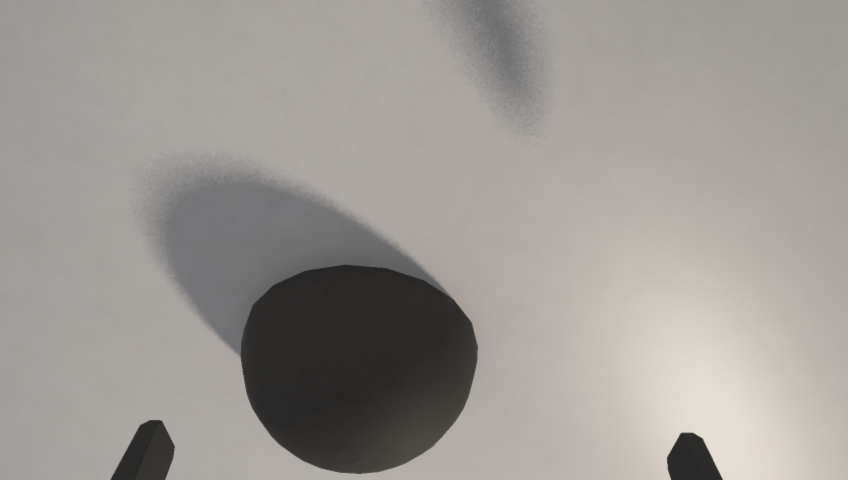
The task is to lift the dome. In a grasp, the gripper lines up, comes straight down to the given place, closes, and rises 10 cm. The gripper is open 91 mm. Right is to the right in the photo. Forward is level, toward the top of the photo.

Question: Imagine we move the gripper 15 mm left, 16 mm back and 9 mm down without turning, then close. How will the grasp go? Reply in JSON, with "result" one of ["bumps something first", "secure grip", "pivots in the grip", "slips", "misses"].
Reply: {"result": "slips"}
